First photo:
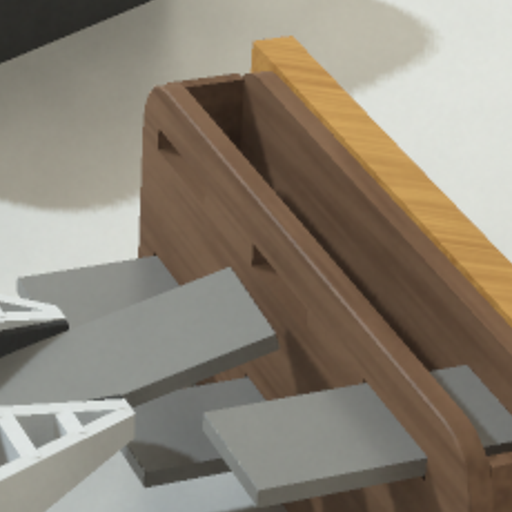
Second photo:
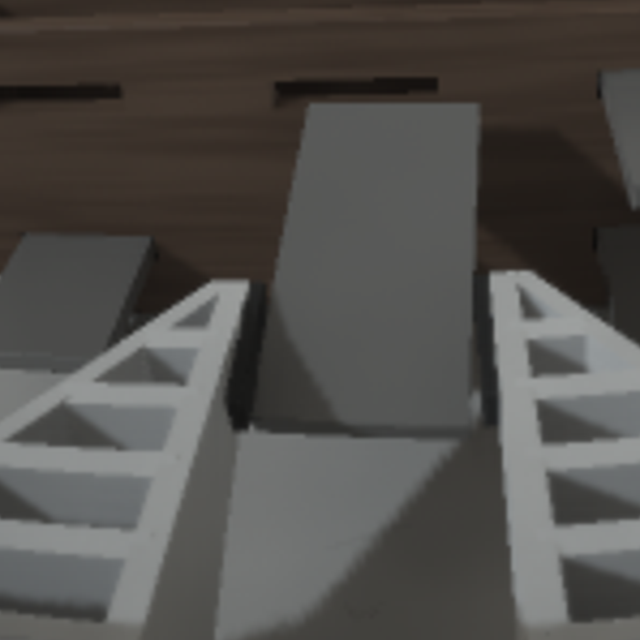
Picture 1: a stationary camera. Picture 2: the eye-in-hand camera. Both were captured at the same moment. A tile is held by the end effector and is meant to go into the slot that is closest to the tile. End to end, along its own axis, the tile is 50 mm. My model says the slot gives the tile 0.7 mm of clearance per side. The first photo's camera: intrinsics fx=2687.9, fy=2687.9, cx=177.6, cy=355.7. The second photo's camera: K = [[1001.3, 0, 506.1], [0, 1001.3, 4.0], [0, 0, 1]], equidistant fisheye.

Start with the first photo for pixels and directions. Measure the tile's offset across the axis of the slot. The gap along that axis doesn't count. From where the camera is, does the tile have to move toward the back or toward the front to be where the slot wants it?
back
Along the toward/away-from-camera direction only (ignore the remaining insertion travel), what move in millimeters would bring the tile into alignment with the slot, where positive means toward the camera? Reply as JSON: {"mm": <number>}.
{"mm": -6.2}
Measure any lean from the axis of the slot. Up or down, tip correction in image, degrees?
Down 12.0°
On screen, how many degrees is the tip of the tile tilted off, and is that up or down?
12.0°, up
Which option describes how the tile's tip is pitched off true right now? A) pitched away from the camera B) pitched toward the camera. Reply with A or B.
B
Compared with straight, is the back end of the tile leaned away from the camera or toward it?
Away from the camera
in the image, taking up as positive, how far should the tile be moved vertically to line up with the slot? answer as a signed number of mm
+2.7 mm
